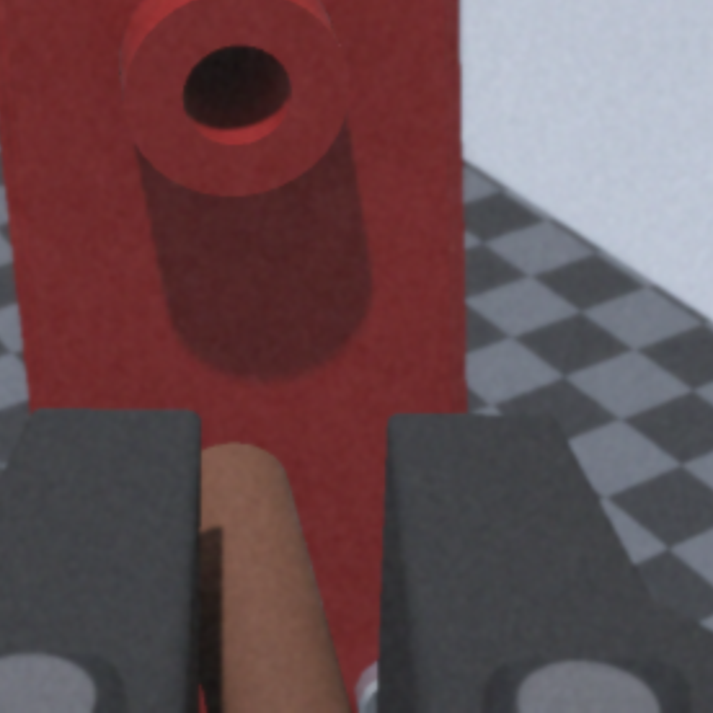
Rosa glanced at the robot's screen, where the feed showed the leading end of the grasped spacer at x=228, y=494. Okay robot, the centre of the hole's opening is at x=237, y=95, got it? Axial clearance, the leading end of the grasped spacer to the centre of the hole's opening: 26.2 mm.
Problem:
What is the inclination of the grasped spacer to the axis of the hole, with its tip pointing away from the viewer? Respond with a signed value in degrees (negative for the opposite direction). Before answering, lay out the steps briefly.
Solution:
If it were straight, the grasped spacer would be seen about 36° from end-on
It's seen about 39° from end-on
Its back end leans 39 - 36 = 3° away from the viewer, so its tip points toward the viewer
So: -3

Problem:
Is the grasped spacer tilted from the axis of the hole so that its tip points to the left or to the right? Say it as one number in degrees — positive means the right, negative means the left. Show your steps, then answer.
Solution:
Tip at x=228, y=494
10 mm back along its center line: x=260, y=634
If it were straight, that would be at x=250, y=627
The difference has a component of 8.2 px to the right
At about 22.4 px/mm, that's 8.2 / 22.4 = 0.4 mm
Its back end leans asin(0.4 / 10) = 2° that way, so its tip points to the left
So: -2

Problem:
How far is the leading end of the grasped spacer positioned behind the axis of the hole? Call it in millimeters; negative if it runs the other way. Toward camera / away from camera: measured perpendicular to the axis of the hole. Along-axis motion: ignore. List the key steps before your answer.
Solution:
Tip at x=228, y=494, hole at x=237, y=95
Gap along the axis ≈ 26.2 mm
Pushed straight in, it lands at x=184, y=236
Its miss has a component of 127.5 px away from the viewer
Scale that way ≈ 14.88 px/mm
Offset = 127.5 / 14.88 = 8.6 mm
So: 8.6
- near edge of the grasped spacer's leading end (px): x=217, y=445
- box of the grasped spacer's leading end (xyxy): [167, 443, 288, 543]
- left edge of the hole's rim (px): x=183, y=106
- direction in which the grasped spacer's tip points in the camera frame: [-0.16, -0.42, 0.89]
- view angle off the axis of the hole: 26 deg
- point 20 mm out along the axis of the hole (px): x=279, y=262
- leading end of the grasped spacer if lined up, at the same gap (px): x=295, y=326
